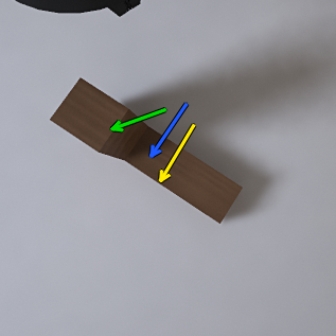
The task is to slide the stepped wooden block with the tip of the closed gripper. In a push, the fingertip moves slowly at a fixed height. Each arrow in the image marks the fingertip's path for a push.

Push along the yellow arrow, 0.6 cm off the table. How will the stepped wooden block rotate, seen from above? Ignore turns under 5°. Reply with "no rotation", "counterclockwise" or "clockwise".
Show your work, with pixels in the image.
The push goes from (193, 125) to (160, 180).
In the image, it goes mostly down.
The center of mass is at (129, 139). Projected to the push's height, it's at (135, 142).
The push's line passes right of the center of mass.
Pushing down, right of the center of mass, turns it clockwise.
Answer: clockwise
